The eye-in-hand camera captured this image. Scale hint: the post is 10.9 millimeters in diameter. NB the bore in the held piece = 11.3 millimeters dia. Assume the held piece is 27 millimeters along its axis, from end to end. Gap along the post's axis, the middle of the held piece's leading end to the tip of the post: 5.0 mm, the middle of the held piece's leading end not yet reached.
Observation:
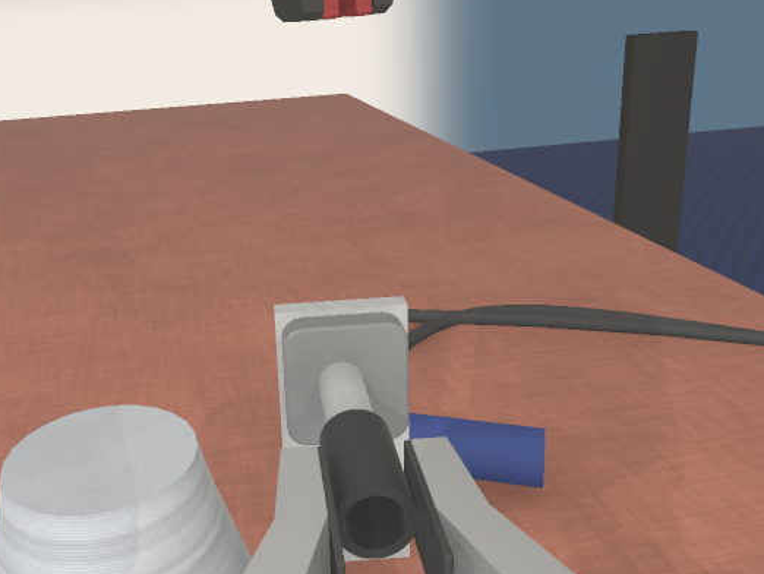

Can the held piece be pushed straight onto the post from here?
Yes. It's lined up and straight, so slide it straight on.
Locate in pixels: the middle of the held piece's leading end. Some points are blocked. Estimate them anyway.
(355, 440)
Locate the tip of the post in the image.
(352, 427)
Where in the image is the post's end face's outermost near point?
(347, 411)
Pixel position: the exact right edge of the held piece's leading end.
(390, 432)
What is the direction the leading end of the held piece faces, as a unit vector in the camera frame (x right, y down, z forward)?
[-0.03, -0.28, 0.96]
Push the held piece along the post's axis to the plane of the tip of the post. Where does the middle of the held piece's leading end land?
(352, 427)
